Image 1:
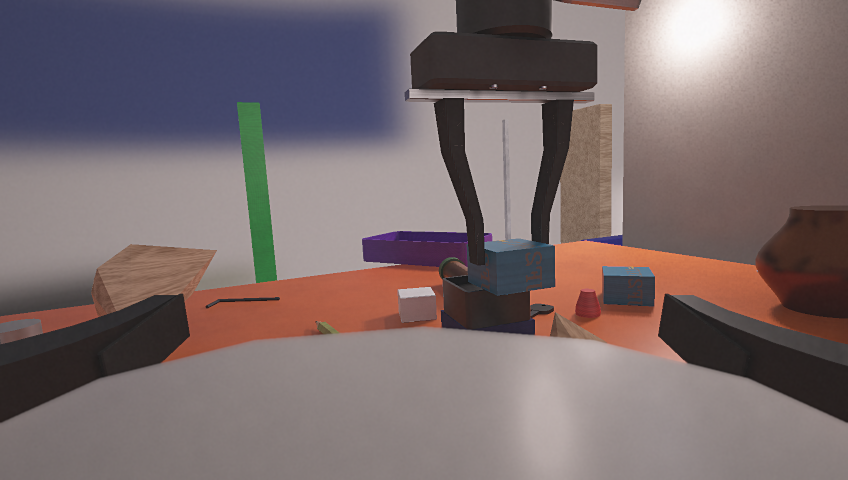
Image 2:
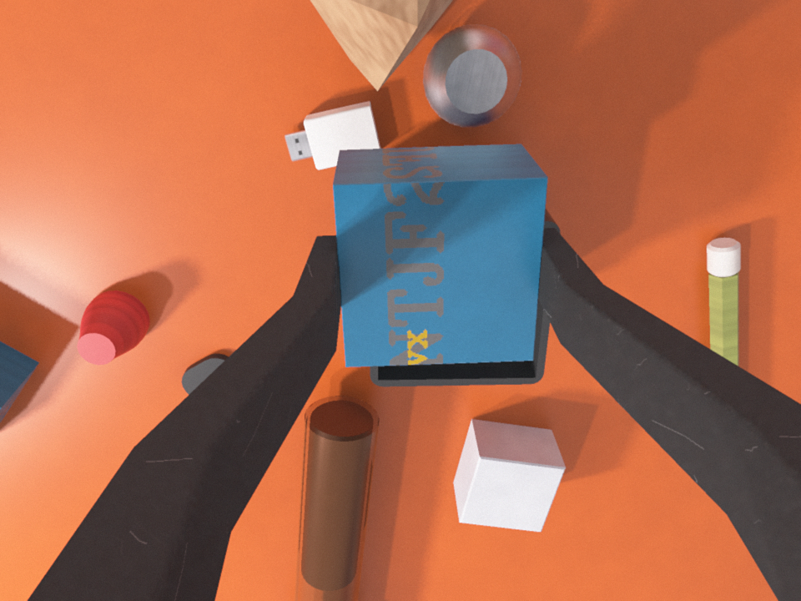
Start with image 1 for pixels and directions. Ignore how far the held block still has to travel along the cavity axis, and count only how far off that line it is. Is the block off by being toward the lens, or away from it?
Toward the lens, 16 mm.
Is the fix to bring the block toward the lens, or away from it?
Away from the lens, 16 mm.
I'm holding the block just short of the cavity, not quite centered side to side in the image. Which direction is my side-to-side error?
Rightward.
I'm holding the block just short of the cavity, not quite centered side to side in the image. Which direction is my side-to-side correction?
Leftward.
